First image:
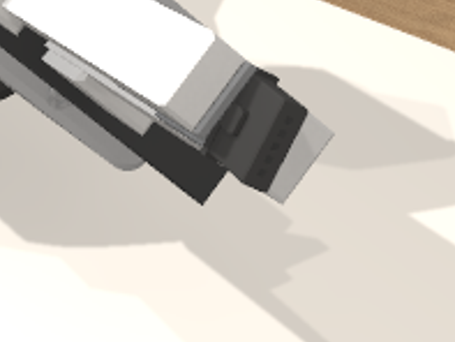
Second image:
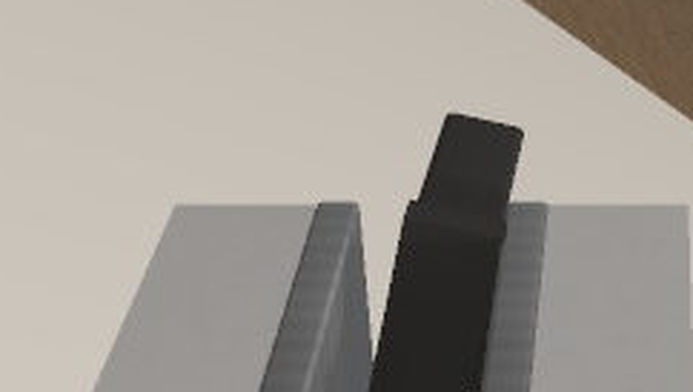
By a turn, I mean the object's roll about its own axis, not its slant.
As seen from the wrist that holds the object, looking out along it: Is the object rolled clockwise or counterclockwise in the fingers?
Clockwise
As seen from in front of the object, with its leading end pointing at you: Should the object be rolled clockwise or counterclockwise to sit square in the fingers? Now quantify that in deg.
Clockwise, 13 degrees
